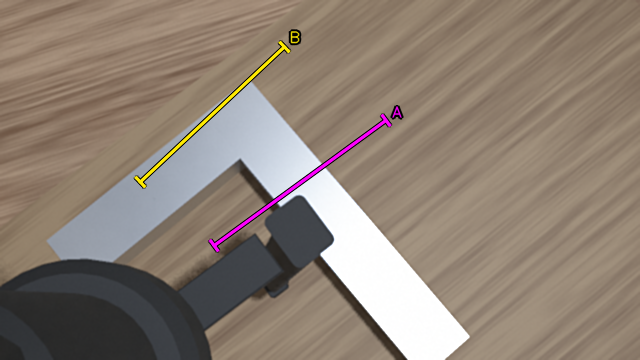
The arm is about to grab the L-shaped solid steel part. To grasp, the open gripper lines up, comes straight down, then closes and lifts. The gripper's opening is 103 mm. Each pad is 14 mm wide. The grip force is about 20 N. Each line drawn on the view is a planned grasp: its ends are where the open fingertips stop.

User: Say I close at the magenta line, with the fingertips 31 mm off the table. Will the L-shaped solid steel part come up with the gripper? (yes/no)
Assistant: no
